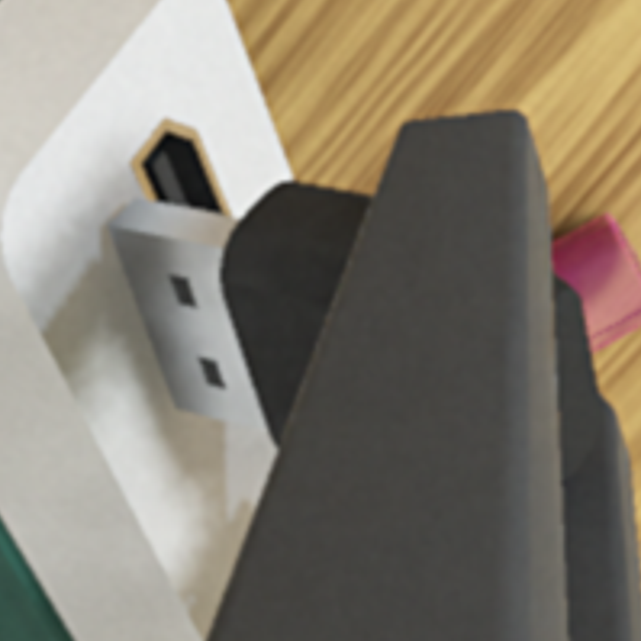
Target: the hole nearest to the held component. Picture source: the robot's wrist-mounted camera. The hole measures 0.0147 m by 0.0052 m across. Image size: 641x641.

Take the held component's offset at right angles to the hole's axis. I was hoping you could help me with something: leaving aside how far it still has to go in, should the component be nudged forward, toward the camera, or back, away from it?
back
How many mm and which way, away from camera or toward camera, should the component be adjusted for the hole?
4.2 mm away from the camera.
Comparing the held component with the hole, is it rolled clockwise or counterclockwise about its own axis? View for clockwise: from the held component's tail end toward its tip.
Clockwise
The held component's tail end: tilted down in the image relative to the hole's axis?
Yes
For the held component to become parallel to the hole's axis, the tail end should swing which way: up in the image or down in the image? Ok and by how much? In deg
Up, 5°
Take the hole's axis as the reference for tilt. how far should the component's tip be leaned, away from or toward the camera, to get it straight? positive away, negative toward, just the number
-4°
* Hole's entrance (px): (200, 229)
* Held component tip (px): (161, 296)
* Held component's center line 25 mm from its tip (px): (526, 375)
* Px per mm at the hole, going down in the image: 16.2
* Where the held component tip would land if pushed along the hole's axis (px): (155, 296)
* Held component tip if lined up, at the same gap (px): (206, 230)
